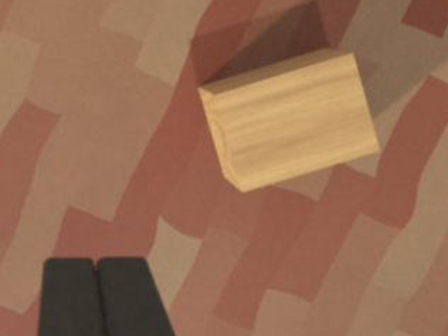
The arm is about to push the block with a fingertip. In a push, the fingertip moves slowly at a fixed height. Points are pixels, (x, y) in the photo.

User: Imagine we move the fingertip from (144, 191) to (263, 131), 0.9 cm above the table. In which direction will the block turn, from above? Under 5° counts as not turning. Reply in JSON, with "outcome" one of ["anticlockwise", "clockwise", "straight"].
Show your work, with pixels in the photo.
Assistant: In the photo, it goes mostly right.
The center of mass is at (285, 117).
The push's line passes through the center of mass.
Pushing right, through the center of mass, slides it with almost no turn.
Answer: {"outcome": "straight"}
